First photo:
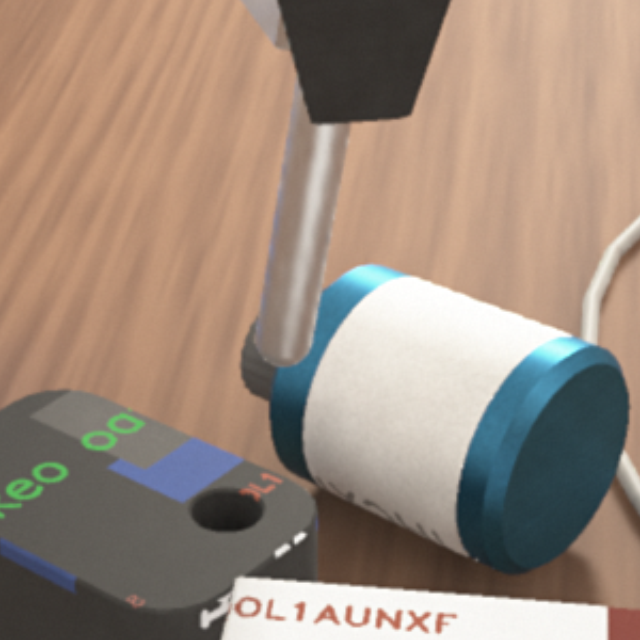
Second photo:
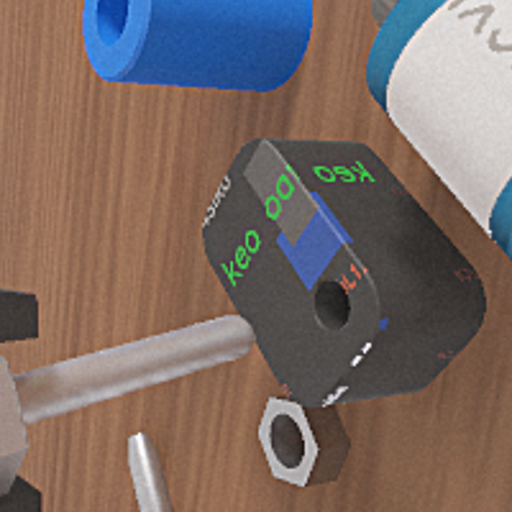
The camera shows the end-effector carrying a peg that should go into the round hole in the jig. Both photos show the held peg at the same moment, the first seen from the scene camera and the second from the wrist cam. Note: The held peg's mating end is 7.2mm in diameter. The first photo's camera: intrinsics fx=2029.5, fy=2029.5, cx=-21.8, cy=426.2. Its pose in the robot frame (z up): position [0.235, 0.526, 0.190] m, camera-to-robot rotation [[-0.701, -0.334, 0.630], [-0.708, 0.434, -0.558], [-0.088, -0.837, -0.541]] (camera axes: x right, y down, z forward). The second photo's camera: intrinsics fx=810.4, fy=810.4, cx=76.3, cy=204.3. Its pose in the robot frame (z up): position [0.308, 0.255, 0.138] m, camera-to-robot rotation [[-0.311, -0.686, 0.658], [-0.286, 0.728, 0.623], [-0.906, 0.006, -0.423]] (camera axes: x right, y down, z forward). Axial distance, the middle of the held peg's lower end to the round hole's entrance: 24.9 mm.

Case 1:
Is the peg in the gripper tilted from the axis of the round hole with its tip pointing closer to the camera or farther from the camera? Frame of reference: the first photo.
farther
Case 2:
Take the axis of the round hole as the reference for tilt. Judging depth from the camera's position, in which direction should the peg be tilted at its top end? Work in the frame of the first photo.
Away from the camera's position
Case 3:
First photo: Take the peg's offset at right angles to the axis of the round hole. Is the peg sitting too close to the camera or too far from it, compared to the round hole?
Too close
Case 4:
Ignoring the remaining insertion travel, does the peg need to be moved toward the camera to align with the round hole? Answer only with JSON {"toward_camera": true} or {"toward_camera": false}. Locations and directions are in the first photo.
{"toward_camera": false}
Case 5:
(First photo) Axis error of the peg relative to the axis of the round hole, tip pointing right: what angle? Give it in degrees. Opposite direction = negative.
-8
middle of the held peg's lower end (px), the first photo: [279, 360]
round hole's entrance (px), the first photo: [226, 509]
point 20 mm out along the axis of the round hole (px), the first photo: [223, 385]
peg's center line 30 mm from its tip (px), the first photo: [313, 163]
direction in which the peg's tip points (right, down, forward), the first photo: [-0.04, 0.76, 0.65]
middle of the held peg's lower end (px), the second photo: [247, 332]
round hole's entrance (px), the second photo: [330, 304]
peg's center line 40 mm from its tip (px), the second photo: [48, 391]
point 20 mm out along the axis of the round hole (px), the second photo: [245, 311]
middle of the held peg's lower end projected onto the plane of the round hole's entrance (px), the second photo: [357, 322]
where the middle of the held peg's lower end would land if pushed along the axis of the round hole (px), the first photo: [281, 517]
